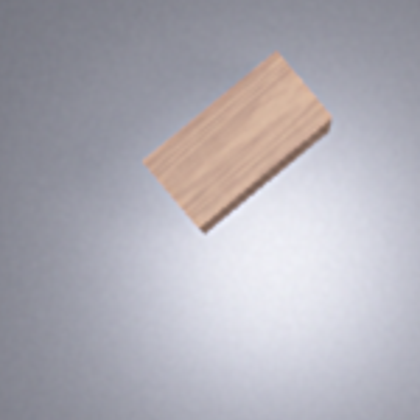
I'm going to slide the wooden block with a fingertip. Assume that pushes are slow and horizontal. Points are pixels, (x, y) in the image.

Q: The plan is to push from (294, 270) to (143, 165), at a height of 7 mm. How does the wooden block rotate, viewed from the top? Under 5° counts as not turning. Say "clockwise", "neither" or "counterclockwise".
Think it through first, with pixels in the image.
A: In the image, it goes mostly left.
The center of mass is at (239, 146).
The push's line passes below the center of mass.
Pushing left, below the center of mass, turns it clockwise.
Answer: clockwise
